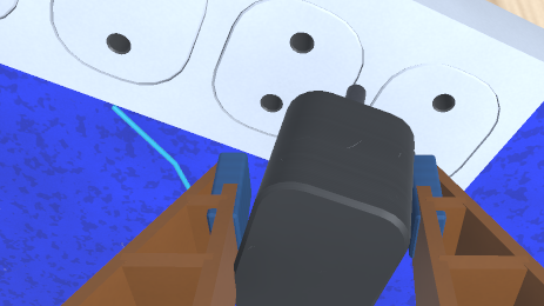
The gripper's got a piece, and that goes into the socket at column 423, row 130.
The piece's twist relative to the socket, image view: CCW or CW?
CCW
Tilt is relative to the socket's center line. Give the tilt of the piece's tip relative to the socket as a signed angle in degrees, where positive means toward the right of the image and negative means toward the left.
+5°
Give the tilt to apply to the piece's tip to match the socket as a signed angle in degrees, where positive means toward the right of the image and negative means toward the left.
-5°
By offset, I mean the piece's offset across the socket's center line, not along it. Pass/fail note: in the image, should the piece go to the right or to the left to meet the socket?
To the right
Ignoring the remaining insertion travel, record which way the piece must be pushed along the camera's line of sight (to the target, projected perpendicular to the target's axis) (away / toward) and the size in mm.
Away, 11 mm
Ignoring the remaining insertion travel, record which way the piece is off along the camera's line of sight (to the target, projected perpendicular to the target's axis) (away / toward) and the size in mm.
Toward, 11 mm
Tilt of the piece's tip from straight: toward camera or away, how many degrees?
Away, 4°
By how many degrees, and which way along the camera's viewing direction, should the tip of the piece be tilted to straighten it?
4° toward the camera
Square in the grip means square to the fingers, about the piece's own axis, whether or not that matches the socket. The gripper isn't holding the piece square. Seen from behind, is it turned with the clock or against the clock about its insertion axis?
It's turned with the clock.
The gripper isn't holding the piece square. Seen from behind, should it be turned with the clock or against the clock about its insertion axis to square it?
It should be turned against the clock.
